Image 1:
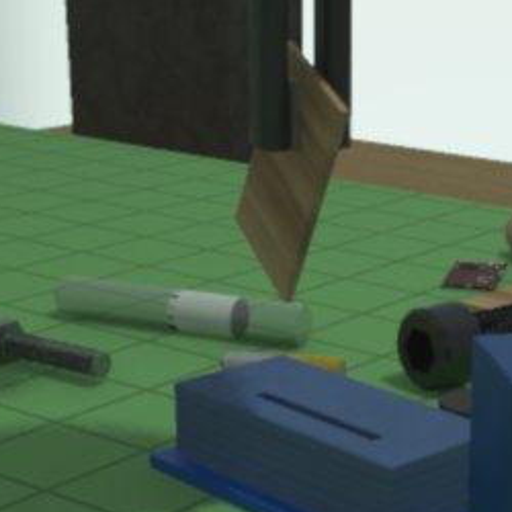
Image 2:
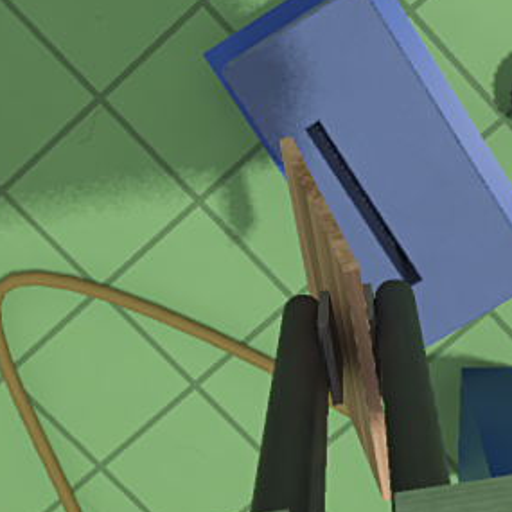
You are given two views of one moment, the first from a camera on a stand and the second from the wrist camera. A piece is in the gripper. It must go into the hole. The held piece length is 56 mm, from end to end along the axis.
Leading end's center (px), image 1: (261, 259)
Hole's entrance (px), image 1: (316, 414)
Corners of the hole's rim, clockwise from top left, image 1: (252, 394), (263, 390), (384, 436), (372, 440)
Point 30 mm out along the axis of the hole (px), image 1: (315, 316)
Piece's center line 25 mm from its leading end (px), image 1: (285, 179)
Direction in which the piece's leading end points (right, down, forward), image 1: [-0.32, 0.85, 0.42]
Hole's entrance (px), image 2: (364, 206)
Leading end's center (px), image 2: (304, 238)
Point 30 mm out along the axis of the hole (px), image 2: (366, 238)
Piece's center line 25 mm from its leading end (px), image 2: (330, 297)
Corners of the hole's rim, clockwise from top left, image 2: (304, 129), (318, 120), (422, 280), (408, 288)
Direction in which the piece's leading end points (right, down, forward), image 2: [-0.23, -0.39, 0.89]
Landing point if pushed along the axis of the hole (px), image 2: (311, 188)
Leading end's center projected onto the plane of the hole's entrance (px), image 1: (264, 411)
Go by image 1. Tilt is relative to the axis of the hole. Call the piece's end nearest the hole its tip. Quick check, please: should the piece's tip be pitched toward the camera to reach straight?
Yes
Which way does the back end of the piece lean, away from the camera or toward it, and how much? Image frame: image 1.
Toward the camera, 10 degrees.
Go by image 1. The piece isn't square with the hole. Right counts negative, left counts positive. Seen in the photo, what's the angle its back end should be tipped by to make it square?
16°
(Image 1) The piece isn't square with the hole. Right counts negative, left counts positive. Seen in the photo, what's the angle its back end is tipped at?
-16°
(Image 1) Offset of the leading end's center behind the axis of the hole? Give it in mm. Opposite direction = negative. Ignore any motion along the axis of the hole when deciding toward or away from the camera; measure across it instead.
2.9
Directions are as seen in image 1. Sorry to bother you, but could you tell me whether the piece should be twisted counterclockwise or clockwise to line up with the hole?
Counterclockwise
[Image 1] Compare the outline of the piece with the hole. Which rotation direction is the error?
Clockwise
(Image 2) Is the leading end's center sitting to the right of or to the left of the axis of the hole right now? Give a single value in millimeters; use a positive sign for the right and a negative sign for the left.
-14.5
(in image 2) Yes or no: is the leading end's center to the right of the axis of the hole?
No
